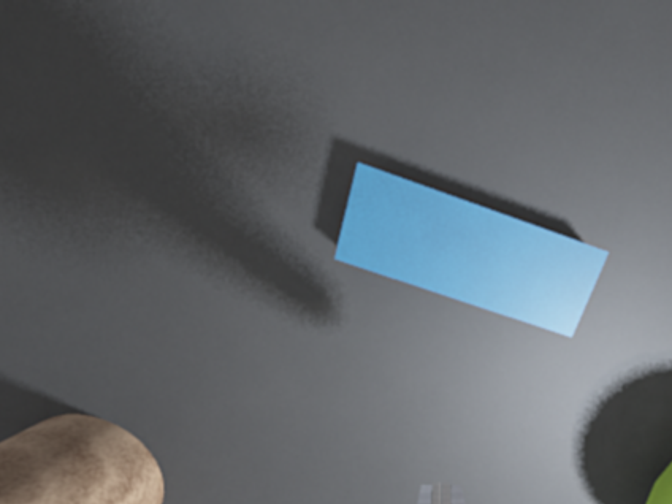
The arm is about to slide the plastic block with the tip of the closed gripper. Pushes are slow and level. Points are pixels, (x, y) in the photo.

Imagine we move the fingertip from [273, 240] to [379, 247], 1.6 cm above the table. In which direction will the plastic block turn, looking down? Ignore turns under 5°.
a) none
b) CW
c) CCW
a

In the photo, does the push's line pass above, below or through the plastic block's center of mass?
Through it

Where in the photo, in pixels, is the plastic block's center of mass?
[469, 253]

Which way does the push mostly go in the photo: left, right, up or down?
right
